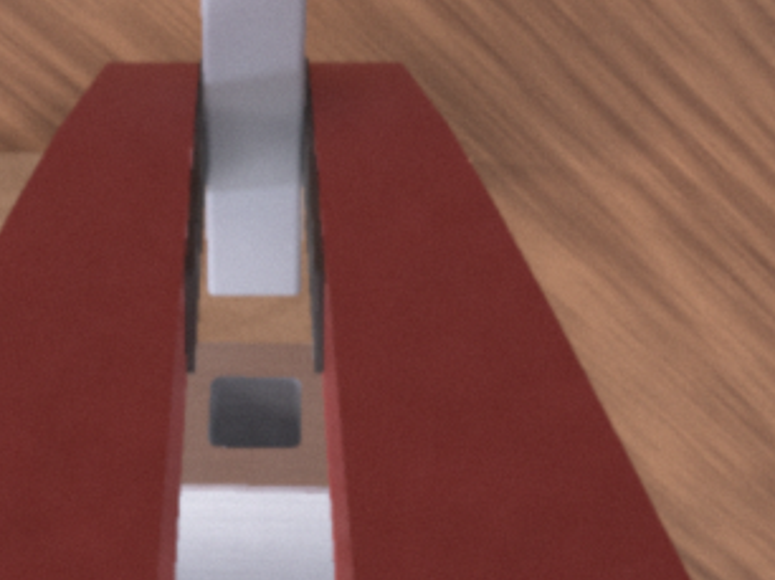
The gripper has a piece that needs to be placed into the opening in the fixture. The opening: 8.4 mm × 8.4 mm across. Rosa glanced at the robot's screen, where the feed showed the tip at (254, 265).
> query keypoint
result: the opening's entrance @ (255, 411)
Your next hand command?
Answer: Shift the piece 0.51 cm to the far side. Then guide it straight in.
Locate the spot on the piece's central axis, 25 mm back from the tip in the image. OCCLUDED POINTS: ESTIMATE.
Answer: (254, 23)
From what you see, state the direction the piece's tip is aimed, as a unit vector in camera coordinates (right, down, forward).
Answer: [0.00, 0.77, 0.64]
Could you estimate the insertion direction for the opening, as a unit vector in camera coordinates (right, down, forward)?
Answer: [0.00, 0.77, 0.64]
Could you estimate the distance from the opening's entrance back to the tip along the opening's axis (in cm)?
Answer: 2.39 cm
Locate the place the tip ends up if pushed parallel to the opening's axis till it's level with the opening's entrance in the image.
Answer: (254, 455)
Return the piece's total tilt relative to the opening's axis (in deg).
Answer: 0.0 deg
